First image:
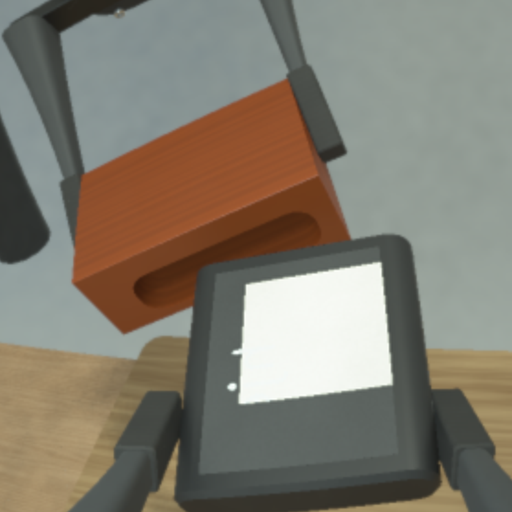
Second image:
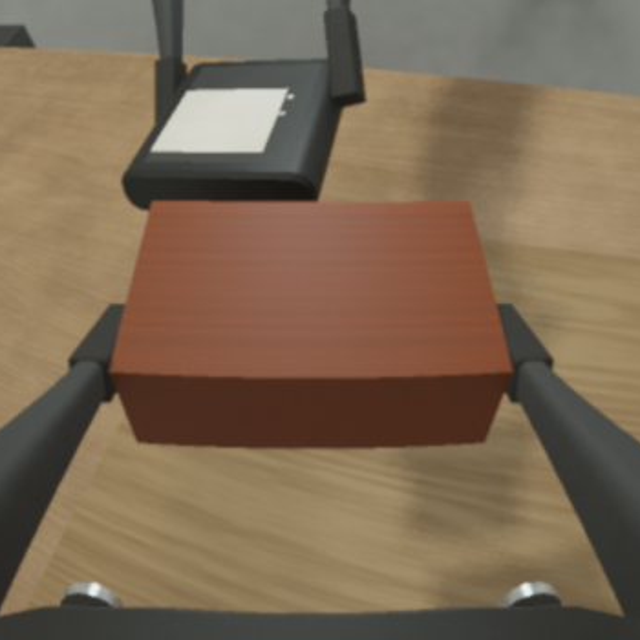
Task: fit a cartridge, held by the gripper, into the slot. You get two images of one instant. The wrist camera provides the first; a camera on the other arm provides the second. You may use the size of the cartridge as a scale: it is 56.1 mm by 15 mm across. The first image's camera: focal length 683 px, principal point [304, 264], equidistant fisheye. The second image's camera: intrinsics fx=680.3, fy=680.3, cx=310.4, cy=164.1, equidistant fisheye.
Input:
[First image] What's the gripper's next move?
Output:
Tilt the cartridge's back end 10° right and 3° toward the camera, pivoting on its leading end. Twist it 7° counterclockwise, as seen from its back end. Shift the cartridge 20.5 mm left and 10.5 mm away from the camera. Then guide it straight in.
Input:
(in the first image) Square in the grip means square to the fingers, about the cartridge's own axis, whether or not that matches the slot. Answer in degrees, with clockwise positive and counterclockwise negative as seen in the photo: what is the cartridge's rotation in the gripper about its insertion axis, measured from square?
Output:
-14°
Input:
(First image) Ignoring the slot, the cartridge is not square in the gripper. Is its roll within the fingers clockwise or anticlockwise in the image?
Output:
Anticlockwise
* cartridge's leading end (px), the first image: [303, 264]
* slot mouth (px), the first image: [225, 262]
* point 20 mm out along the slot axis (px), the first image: [232, 316]
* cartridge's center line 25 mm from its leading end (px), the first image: [303, 346]
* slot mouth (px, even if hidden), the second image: [297, 250]
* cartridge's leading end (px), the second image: [213, 196]
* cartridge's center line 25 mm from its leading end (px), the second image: [238, 142]
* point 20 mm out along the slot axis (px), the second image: [298, 198]
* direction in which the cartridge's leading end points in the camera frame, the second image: [-0.18, 0.60, -0.78]
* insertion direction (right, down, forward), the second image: [0.00, 0.61, -0.79]
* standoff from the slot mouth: 16.0 mm
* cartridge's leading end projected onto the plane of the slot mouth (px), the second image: [206, 237]
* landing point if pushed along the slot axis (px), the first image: [292, 222]
